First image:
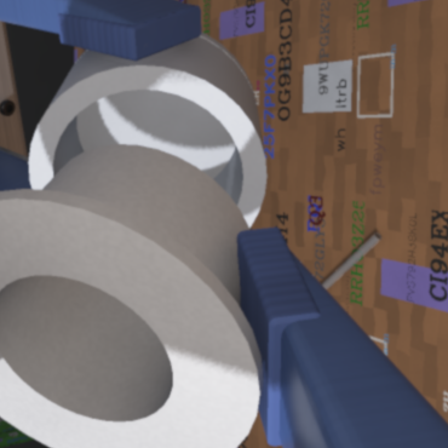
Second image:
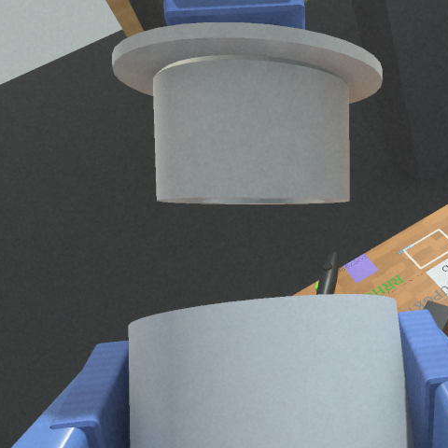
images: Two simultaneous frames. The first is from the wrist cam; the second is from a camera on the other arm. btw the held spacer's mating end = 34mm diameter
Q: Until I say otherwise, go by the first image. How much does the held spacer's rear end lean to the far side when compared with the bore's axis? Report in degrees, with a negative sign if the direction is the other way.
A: 8
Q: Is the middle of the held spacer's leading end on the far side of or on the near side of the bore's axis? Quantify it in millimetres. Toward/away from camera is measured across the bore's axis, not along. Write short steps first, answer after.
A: The first image: leading end at (147, 241), bore at (148, 178)
The second image: leading end at (256, 201), bore at (268, 316)
Let g be the gap along the axis, d the offset away from the first image's camera, and s the offset to the right in the first image
s ≈ 1.6 mm
In the first image it looks 9.4 mm out along the axis: 0.49 g + 0.87 d - 0.01 s = 9.4
In the second image it looks 21.0 mm out along the axis: 0.99 g + 0.03 d - 0.1 s = 21.0
Solving: g = 21.4 mm, d = -1.2 mm
Final answer: Near side, 1.2 mm
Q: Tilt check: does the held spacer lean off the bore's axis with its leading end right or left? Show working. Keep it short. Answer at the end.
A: Leading end at (147, 241)
20 mm back along its center line: (89, 336)
If it were straight, that would be at (132, 331)
The difference has a component of 42.4 px left
At about 7.95 px/mm, that's 42.4 / 7.95 = 5.3 mm
Its rear end leans asin(5.3 / 20) = 15° that way, so its leading end points right
Final answer: Right
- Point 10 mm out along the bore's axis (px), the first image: (143, 207)
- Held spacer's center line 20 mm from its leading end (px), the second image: (254, 89)
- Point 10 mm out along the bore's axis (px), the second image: (264, 259)
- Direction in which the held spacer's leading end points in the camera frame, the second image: [0.01, 1.00, 0.06]
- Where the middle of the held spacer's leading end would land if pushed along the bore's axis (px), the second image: (265, 317)
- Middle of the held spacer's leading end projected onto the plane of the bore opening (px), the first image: (158, 174)
